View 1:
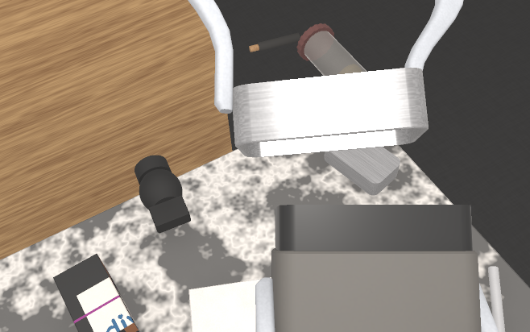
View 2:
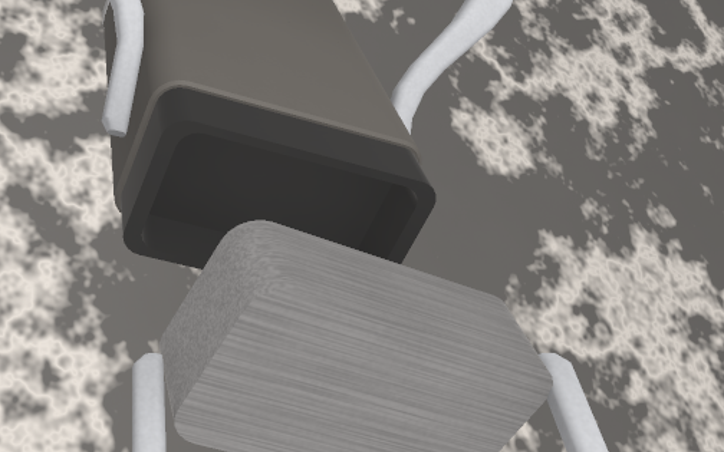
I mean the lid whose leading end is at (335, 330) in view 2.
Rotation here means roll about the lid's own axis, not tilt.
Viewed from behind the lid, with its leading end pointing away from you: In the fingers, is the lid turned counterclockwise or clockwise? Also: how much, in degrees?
clockwise, 26°
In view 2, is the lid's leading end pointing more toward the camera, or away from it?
away
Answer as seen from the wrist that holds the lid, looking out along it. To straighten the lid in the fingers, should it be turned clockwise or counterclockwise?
counterclockwise
